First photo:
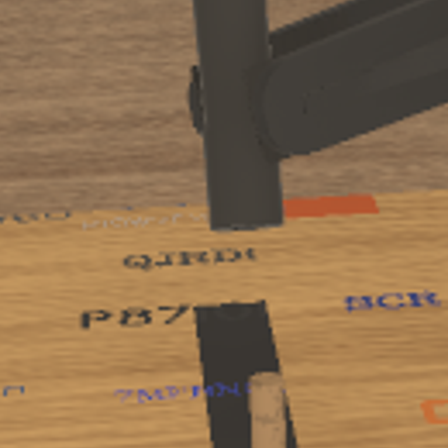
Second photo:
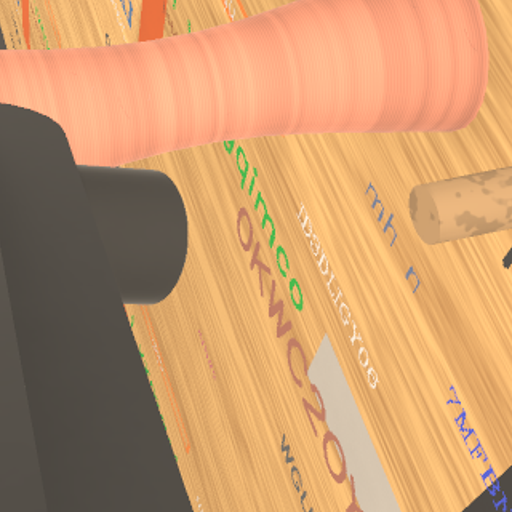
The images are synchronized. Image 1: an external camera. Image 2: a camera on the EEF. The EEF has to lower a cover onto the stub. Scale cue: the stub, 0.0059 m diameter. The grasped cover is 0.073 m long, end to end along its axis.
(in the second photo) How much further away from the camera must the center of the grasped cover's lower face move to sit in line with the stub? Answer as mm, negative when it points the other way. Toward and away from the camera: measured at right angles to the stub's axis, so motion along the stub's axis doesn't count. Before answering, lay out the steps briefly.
The second photo: leading end at [152, 237], stub at [424, 214]
The first photo: leading end at [247, 228], stub at [266, 379]
Let g be the gap along the axis, d the offset away from the second photo's camera, and s the offset downward in the second photo
s ≈ -3.1 mm
In the second photo it looks 23.6 mm out along the axis: 0.91 g + 0.42 d + 0.01 s = 23.6
In the first photo it looks 25.7 mm out along the axis: 0.92 g - 0.36 d - 0.16 s = 25.7
Solving: g = 26.7 mm, d = -1.7 mm
So: 1.7
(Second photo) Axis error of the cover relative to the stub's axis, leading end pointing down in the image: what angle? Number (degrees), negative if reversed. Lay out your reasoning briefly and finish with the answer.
Leading end at [152, 237]
10 mm back along its center line: [57, 233]
If it were straight, that would be at [49, 257]
The difference has a component of 21.5 px up in the image
At about 10.77 px/mm, that's 21.5 / 10.77 = 2.0 mm
Its rear end leans asin(2.0 / 10) = 12° that way, so its leading end points down in the image
So: 12
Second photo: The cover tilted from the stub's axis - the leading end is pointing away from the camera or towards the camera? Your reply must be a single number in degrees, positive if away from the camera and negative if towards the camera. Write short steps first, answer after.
If it were straight, the cover would be seen about 78° from end-on
It's seen about 58° from end-on
Its rear end leans 78 - 58 = 20° towards the camera, so its leading end points away from the camera
So: 20
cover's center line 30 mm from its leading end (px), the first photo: [233, 51]
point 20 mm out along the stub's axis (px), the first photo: [261, 270]
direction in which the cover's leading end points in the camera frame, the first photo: [0.08, 1.00, -0.02]
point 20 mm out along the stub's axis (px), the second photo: [224, 255]
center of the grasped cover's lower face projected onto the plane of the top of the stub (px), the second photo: [424, 182]
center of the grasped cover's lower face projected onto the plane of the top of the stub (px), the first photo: [253, 373]
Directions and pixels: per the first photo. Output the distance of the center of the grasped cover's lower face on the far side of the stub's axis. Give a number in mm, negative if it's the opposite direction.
2.8
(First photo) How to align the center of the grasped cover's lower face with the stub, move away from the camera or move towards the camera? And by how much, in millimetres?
towards, 2.8 mm
